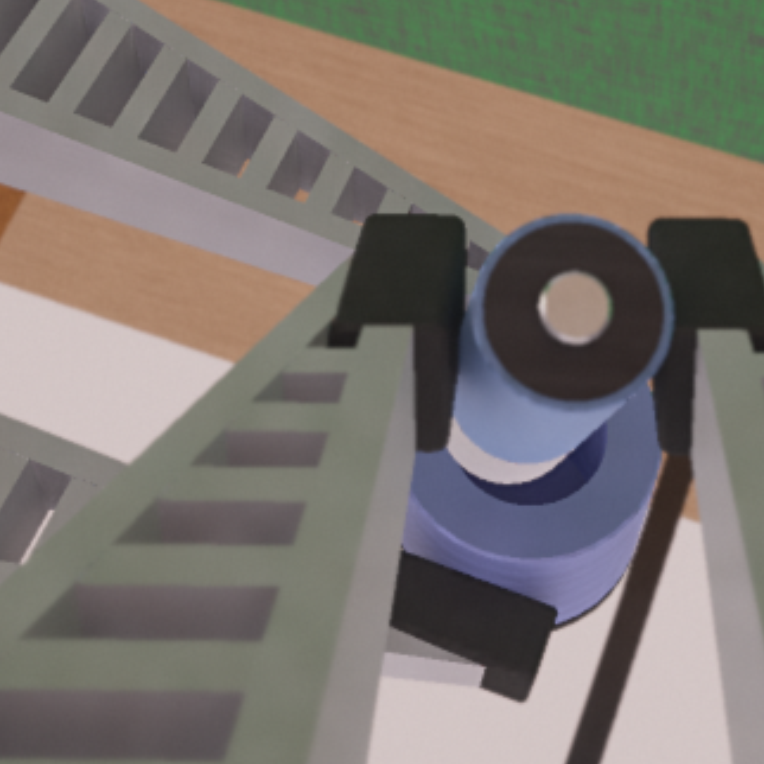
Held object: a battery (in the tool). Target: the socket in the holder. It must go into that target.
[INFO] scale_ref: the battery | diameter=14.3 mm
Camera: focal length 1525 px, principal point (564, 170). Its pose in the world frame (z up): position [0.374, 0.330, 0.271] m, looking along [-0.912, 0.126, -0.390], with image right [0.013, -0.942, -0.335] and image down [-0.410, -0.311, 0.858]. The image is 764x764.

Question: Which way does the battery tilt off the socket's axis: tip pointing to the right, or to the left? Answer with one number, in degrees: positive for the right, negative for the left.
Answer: -5
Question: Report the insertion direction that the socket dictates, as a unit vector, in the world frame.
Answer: [-0.98, 0.00, 0.17]
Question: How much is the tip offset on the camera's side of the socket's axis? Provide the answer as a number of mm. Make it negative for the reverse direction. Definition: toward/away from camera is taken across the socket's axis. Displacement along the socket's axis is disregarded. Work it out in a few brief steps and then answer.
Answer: Tip at (508, 412), socket at (529, 430)
Gap along the axis ≈ 12.1 mm
Pushed straight in, it lands at (503, 459)
Its miss has a component of 31.4 px nearer to the camera
Scale that way ≈ 8.6 px/mm
Offset = 31.4 / 8.6 = 3.7 mm
Answer: 3.7
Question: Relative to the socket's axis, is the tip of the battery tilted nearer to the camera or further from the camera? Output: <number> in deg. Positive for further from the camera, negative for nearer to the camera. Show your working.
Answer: If it were straight, the battery would be seen about 25° from end-on
It's seen about 10° from end-on
Its tail end leans 25 - 10 = 15° nearer to the camera, so its tip points further from the camera
Answer: 15
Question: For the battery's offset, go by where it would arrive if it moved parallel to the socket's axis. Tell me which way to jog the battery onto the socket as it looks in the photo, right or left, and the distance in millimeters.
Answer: Right, 2.4 millimeters
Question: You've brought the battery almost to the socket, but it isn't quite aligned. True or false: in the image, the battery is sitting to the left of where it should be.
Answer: True
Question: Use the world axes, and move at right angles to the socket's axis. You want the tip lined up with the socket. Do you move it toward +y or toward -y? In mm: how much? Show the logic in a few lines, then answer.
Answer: Move to the right ≈ 2.4 mm, along [-0.04, -0.97, -0.24]
Move further from the camera ≈ 3.6 mm, along [-0.17, 0.24, -0.95]
y: 2.4 × -0.97 + 3.6 × 0.24 = -1.5 mm
Answer: -y, 1.5 mm
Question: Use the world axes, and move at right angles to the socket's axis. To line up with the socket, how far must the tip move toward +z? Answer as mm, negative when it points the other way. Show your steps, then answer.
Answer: Move to the right ≈ 2.4 mm, along [-0.04, -0.97, -0.24]
Move further from the camera ≈ 3.6 mm, along [-0.17, 0.24, -0.95]
z: 2.4 × -0.24 + 3.6 × -0.95 = -4.0 mm
Answer: -4.0
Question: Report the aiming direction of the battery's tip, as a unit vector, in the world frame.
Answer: [-0.99, 0.15, -0.08]
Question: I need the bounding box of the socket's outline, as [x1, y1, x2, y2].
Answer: [450, 360, 606, 505]
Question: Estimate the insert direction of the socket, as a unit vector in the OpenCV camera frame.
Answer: [-0.07, 0.55, 0.83]
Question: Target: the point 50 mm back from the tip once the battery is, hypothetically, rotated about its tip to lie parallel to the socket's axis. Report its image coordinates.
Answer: (535, 126)
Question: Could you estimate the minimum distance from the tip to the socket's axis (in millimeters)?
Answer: 4.4 mm
